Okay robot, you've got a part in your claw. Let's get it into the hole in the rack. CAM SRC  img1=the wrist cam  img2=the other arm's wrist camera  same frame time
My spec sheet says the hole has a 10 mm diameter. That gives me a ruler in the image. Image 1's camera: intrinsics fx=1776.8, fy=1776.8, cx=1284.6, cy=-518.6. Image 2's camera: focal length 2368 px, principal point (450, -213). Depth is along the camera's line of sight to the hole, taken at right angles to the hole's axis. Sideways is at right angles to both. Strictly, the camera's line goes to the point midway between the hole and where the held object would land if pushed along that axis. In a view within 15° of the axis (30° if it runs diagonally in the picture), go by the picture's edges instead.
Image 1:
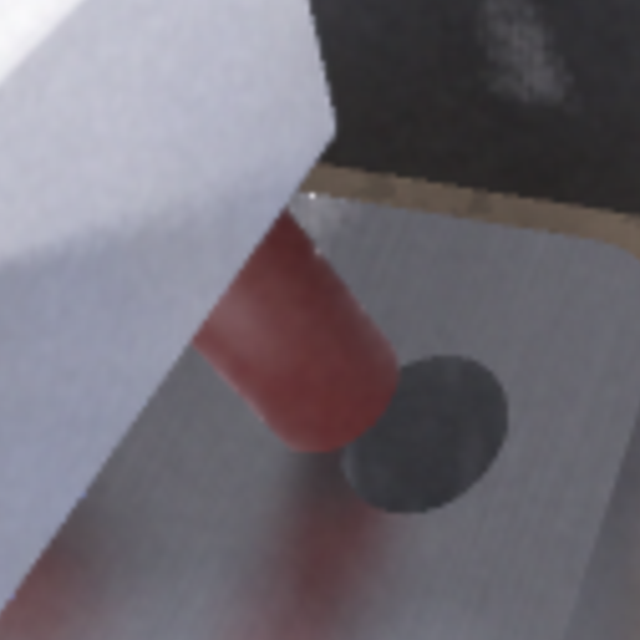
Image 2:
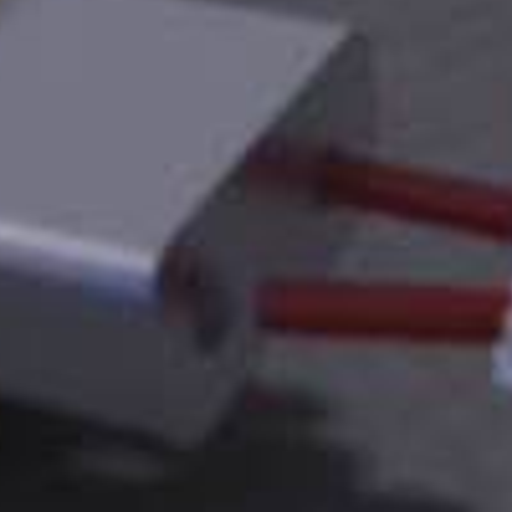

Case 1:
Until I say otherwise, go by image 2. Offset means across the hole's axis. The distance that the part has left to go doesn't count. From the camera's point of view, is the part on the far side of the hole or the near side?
The far side
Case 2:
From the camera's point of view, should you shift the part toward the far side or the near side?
The near side
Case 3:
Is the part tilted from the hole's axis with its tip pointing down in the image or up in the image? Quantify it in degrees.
9.9 degrees down
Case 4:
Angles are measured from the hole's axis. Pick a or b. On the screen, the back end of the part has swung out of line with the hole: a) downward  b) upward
b
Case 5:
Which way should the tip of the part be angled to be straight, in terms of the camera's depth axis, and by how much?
Away from the camera, 8.1°
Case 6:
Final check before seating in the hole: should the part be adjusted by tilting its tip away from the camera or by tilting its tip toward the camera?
It should be adjusted by tilting its tip 8.1° away from the camera.
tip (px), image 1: (338, 392)
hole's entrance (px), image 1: (427, 432)
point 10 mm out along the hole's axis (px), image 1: (412, 366)
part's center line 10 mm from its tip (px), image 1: (280, 323)
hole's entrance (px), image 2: (213, 322)
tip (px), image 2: (262, 305)
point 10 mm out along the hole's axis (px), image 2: (278, 338)
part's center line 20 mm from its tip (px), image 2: (406, 312)
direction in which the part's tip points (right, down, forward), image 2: [-0.97, 0.01, 0.24]
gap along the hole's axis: 0.48 cm
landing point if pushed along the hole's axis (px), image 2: (231, 298)
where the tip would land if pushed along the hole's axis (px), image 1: (347, 423)
